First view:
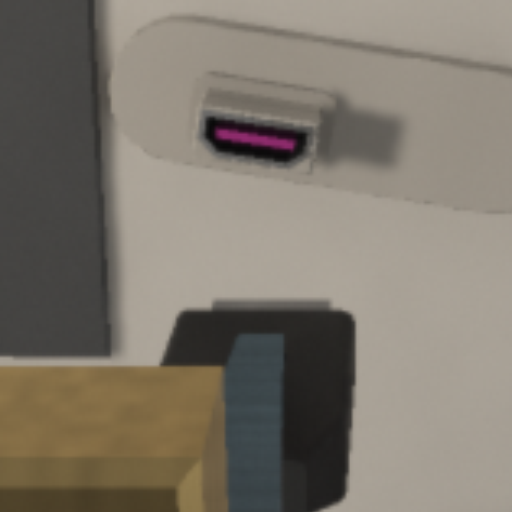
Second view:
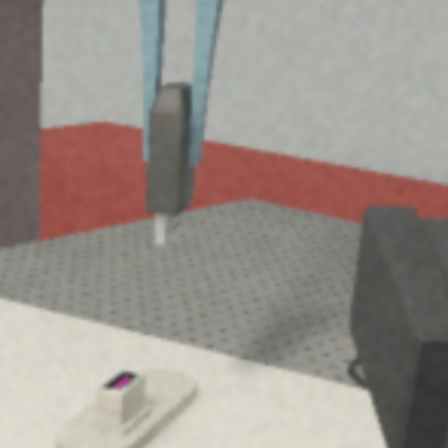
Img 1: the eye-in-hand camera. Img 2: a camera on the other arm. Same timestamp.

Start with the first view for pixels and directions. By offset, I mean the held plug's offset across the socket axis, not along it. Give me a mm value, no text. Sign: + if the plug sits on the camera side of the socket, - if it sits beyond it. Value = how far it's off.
-8.2
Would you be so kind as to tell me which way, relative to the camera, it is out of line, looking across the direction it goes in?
Away from the camera
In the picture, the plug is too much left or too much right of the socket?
Too much right
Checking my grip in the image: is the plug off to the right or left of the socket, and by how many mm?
Right, 8.2 mm
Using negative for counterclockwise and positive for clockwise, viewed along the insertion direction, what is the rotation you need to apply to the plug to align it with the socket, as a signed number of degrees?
+9°
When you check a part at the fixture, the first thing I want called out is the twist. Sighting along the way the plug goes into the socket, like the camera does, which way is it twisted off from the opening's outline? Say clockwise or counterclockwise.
counterclockwise
